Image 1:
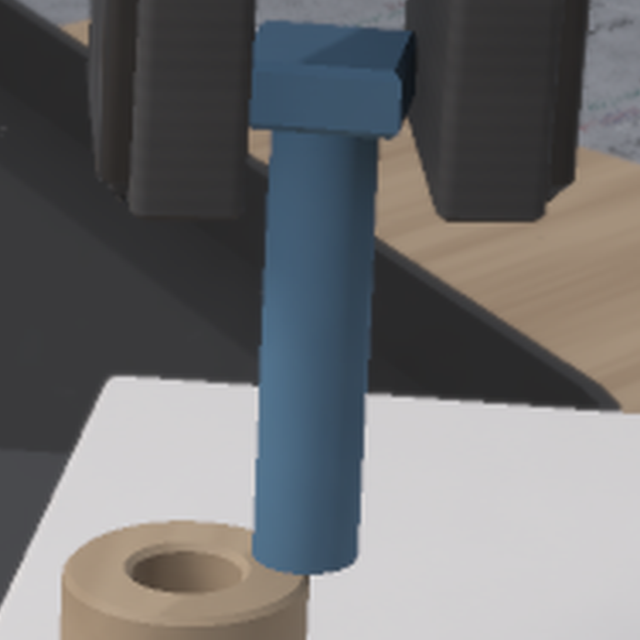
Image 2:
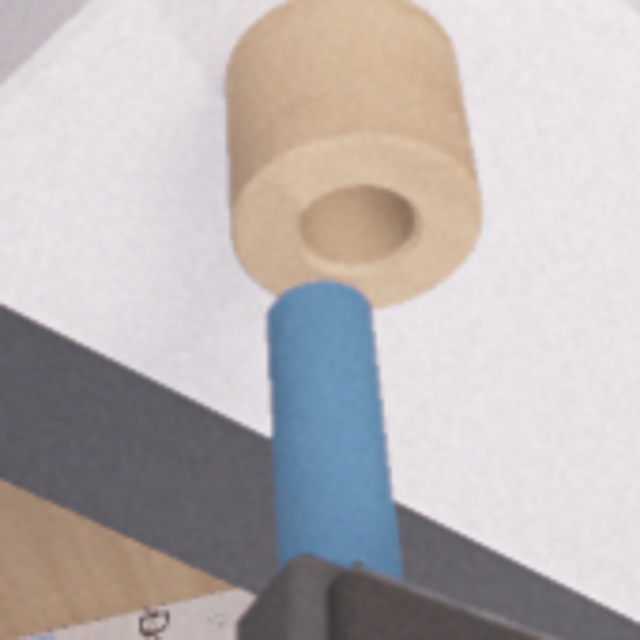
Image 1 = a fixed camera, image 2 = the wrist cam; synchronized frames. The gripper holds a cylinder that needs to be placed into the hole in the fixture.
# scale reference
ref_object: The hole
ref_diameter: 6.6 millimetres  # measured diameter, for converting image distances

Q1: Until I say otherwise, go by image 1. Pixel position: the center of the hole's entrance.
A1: (187, 567)
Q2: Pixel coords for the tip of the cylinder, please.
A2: (305, 553)
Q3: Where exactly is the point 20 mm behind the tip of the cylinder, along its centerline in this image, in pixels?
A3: (320, 234)
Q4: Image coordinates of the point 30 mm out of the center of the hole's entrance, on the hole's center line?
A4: (208, 79)
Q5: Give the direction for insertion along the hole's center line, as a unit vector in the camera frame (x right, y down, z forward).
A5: [-0.07, 0.97, 0.21]
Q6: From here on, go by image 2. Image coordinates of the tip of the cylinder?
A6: (319, 318)
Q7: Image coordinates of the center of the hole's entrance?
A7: (358, 231)
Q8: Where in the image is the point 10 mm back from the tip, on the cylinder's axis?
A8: (331, 470)
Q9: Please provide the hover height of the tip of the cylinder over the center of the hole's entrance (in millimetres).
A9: 0.2
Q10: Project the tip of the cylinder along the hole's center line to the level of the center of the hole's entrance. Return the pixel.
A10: (319, 315)
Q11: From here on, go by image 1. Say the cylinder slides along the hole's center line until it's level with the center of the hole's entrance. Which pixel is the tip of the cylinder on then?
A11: (305, 555)
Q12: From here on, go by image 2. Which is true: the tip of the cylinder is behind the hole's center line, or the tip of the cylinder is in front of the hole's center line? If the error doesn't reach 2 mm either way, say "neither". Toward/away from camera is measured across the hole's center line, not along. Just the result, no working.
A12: Behind
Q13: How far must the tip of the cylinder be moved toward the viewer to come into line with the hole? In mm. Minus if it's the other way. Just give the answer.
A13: 6.8
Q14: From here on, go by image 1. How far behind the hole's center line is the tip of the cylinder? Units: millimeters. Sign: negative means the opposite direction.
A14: 2.2
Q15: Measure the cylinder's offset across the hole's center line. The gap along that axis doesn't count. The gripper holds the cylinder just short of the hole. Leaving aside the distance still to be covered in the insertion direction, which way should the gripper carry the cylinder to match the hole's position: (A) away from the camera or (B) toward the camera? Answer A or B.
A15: B
